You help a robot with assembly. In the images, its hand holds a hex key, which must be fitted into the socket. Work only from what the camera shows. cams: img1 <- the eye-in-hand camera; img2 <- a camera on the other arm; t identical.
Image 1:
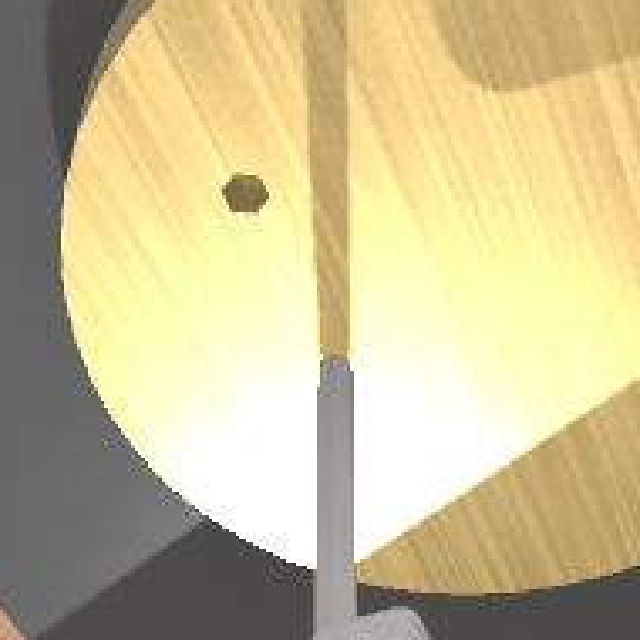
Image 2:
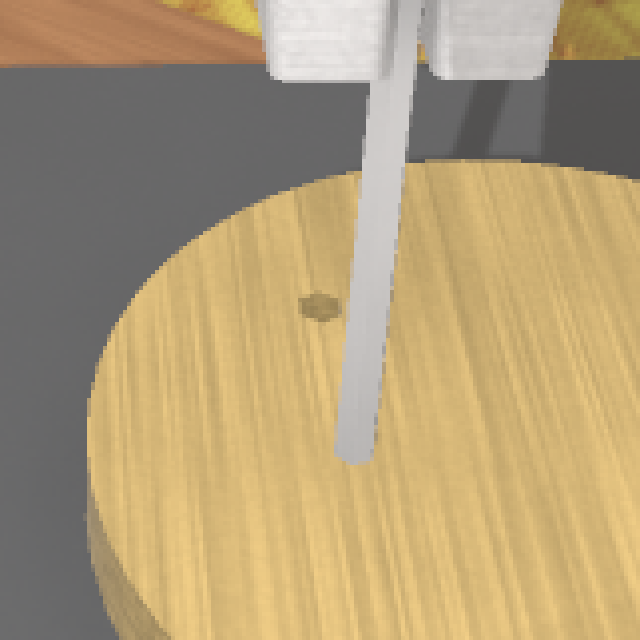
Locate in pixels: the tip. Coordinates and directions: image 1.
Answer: x=335, y=366
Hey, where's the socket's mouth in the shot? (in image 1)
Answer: x=245, y=194
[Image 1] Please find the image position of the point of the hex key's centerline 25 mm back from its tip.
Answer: x=335, y=559
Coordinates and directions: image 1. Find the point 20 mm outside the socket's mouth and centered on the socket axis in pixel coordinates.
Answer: x=236, y=337
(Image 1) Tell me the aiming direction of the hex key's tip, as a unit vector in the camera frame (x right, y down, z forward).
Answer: [-0.02, -0.73, 0.68]
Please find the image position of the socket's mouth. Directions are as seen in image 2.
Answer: x=320, y=307
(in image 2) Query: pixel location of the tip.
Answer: x=353, y=452
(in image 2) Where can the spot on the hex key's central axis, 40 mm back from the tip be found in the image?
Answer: x=395, y=53
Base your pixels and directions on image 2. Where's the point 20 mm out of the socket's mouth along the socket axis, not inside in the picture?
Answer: x=337, y=128
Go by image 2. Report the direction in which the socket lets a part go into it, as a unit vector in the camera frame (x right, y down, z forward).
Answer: [0.03, 0.81, 0.59]
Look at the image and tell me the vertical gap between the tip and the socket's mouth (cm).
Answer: 0.09 cm
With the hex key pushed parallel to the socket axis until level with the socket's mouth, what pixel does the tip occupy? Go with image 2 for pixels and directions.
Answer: x=353, y=459
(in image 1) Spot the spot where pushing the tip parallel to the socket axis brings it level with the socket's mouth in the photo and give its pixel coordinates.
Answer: x=335, y=360
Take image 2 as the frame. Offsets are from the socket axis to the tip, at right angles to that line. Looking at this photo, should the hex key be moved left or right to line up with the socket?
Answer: It should be moved left.
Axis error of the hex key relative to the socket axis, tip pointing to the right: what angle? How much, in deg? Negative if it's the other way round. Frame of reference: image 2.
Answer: 0
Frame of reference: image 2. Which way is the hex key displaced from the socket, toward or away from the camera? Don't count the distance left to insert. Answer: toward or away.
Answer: toward
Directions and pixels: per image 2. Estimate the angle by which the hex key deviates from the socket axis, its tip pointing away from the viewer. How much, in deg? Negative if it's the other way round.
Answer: 0
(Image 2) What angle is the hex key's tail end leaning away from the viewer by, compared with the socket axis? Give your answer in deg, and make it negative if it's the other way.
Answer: 0
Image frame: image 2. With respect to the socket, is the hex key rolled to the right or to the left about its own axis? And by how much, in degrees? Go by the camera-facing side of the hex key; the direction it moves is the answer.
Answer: left, 16°
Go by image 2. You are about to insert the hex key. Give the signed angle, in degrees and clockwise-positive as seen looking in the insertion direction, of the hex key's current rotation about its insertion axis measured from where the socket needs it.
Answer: +16°
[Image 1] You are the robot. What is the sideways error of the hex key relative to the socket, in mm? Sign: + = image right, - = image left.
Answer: +8.1 mm
